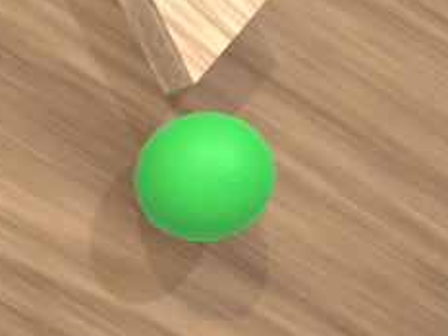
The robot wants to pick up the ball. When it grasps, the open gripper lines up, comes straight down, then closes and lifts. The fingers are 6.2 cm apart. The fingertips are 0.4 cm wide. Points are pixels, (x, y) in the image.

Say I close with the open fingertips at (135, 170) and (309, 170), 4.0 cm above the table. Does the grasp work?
No
